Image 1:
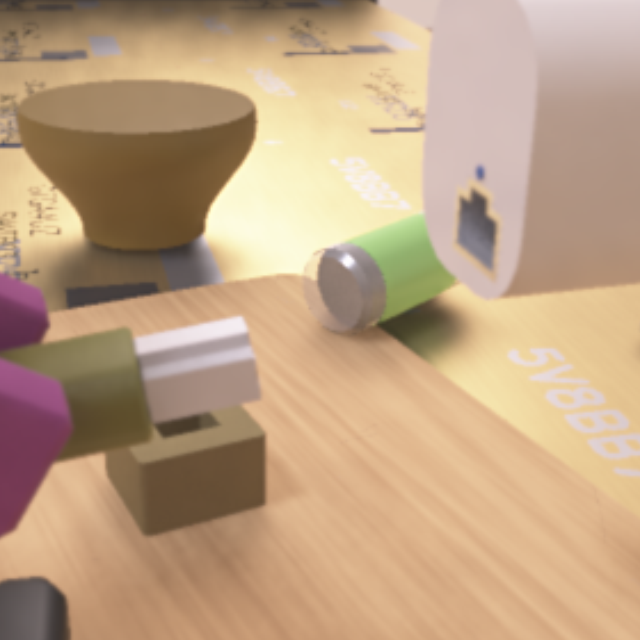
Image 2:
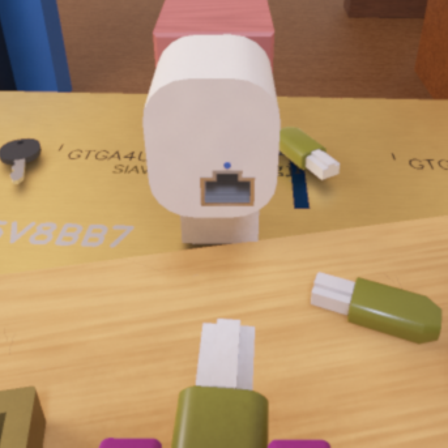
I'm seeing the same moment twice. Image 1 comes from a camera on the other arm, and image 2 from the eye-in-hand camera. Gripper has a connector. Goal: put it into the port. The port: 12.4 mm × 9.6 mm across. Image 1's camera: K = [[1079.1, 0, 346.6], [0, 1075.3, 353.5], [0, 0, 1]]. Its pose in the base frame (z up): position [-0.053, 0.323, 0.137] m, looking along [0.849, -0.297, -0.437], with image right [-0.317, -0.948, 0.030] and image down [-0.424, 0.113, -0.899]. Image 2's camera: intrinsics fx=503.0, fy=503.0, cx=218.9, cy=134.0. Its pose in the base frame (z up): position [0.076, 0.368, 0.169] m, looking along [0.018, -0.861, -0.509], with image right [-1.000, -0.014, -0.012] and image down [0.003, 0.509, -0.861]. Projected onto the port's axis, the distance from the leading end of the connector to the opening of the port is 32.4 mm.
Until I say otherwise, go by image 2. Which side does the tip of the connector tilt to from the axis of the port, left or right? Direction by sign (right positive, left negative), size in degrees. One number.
4.3

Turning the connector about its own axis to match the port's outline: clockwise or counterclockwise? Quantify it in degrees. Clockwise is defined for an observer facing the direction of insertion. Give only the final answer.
0.0 deg

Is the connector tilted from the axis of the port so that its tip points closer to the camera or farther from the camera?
closer

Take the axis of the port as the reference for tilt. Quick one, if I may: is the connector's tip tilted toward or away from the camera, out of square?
Toward

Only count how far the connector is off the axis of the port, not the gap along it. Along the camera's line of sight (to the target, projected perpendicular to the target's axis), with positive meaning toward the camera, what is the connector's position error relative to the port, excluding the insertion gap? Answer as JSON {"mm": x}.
{"mm": -15.4}

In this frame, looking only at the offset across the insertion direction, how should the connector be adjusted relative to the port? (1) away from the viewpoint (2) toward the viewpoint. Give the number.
2

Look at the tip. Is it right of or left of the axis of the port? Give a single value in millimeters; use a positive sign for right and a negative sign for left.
0.4

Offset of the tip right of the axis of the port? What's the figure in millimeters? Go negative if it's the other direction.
0.4
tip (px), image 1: x=251, y=359
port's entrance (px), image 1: x=476, y=233
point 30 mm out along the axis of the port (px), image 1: x=268, y=251
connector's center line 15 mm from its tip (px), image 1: x=142, y=382
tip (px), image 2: x=229, y=332
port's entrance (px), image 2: x=227, y=191
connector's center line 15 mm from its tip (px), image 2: x=223, y=399
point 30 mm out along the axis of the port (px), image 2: x=227, y=275
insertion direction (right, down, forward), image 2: [0.01, -0.51, 0.86]
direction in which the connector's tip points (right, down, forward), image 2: [0.09, -0.62, 0.78]
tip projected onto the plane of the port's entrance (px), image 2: x=228, y=235
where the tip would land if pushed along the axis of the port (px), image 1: x=468, y=333
